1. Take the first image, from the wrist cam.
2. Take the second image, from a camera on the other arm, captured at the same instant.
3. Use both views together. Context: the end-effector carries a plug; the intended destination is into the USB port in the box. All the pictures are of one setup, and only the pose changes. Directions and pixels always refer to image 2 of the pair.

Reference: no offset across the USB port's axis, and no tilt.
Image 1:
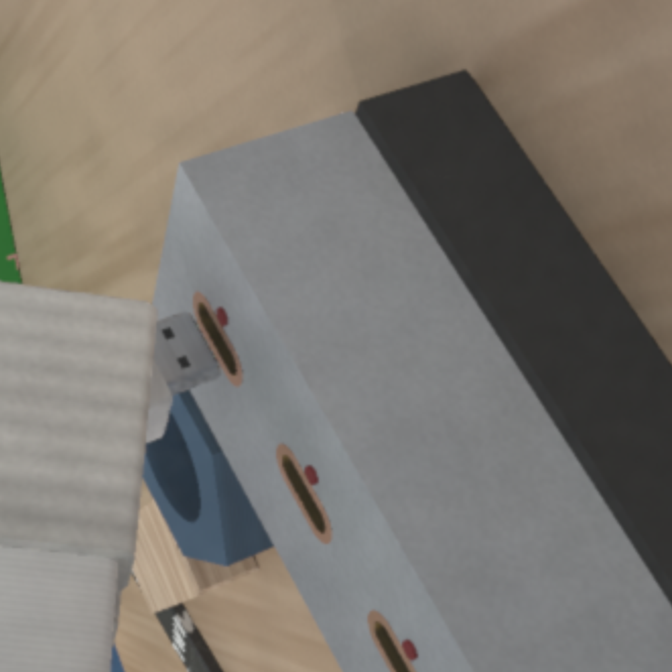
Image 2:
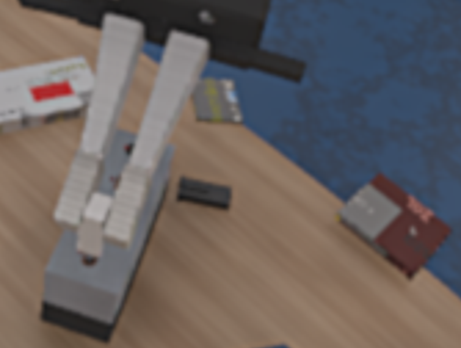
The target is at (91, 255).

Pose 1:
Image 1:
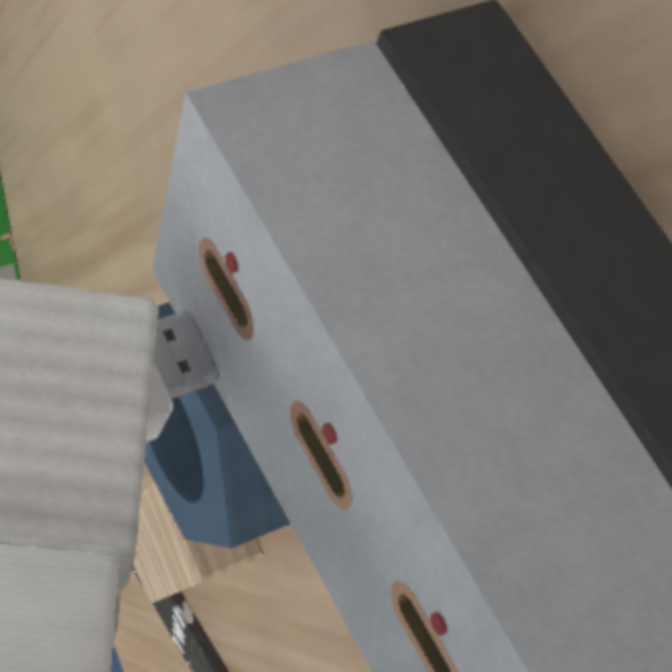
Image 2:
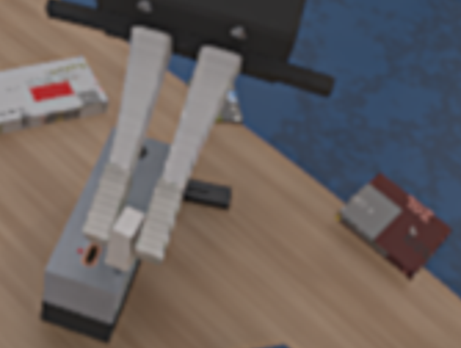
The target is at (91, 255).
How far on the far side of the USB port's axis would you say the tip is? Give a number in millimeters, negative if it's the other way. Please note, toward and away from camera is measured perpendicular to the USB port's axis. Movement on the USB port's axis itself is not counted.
-3.0

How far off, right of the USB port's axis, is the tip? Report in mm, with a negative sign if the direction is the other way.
11.4
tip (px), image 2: (121, 266)

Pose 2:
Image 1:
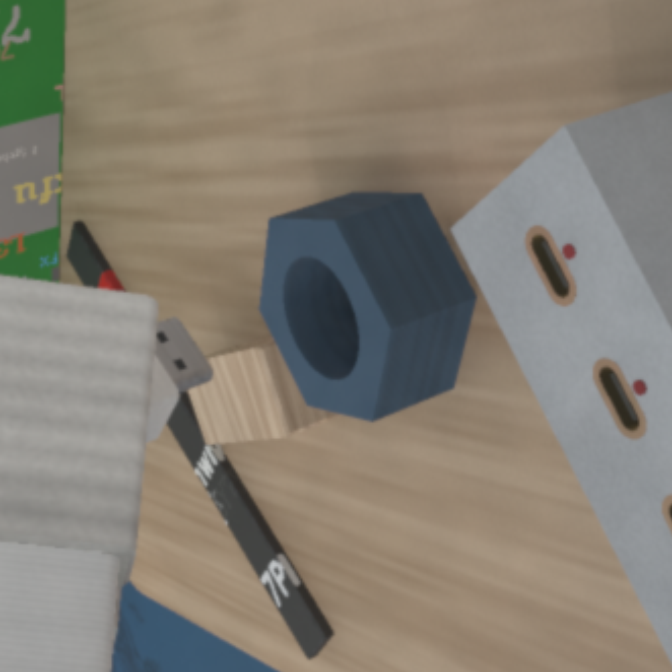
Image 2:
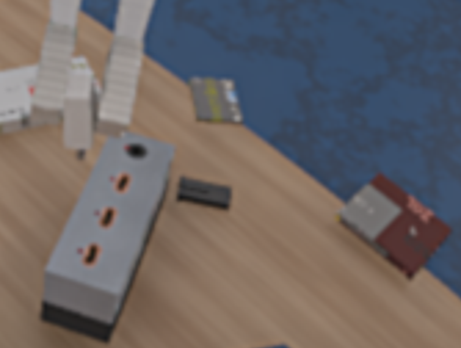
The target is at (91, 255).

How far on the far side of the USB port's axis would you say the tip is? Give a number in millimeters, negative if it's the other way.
-2.0

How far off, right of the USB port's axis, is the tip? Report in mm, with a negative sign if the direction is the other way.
-7.6

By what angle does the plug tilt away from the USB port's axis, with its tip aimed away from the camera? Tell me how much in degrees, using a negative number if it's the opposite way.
-3
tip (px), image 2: (81, 152)

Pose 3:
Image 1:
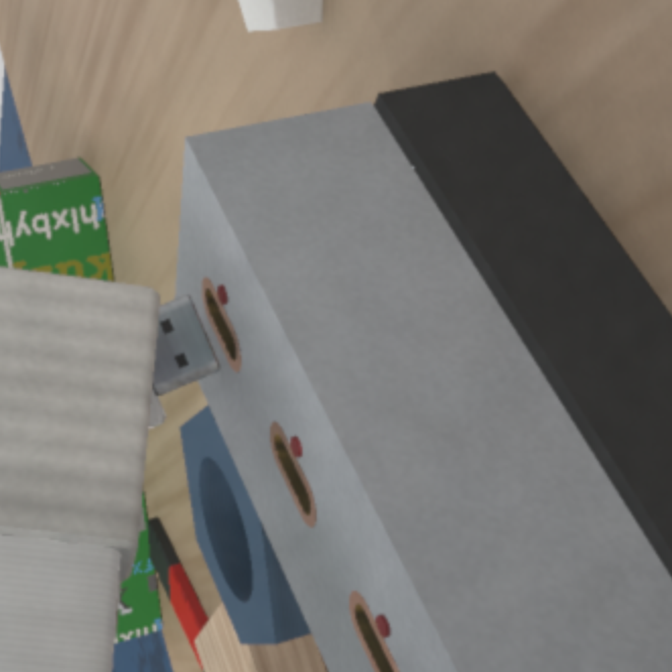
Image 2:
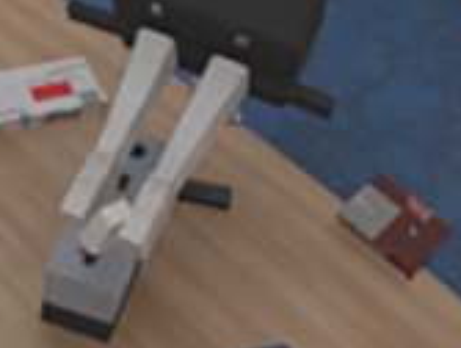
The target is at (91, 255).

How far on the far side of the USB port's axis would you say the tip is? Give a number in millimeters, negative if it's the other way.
1.2

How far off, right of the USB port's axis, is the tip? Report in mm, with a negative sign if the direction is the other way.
-0.5

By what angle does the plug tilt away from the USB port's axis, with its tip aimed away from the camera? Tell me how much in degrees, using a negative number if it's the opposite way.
5
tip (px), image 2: (91, 248)

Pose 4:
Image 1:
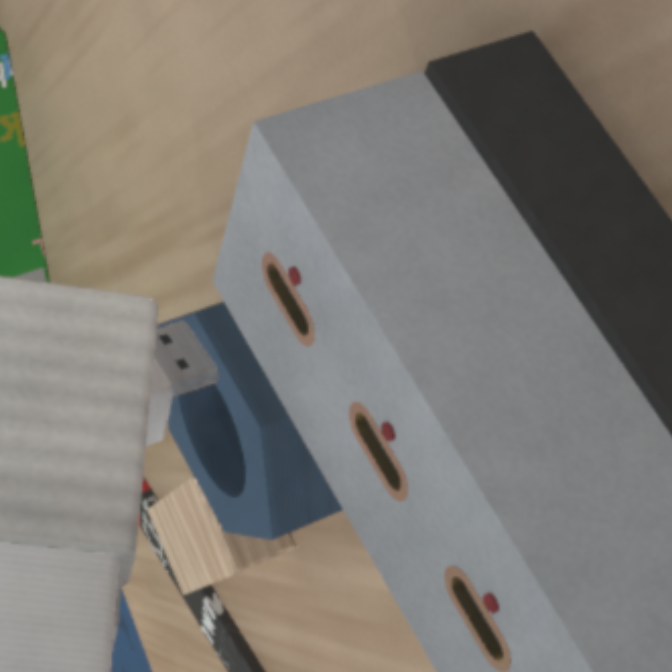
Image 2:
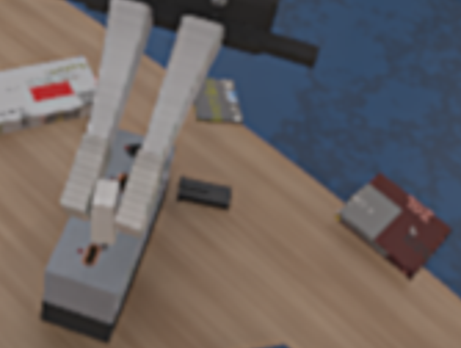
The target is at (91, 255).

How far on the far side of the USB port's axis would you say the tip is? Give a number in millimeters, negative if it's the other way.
-0.7

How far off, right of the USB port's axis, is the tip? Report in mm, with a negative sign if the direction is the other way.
4.2

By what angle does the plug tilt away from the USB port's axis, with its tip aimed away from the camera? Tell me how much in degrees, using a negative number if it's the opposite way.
-1
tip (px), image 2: (105, 242)
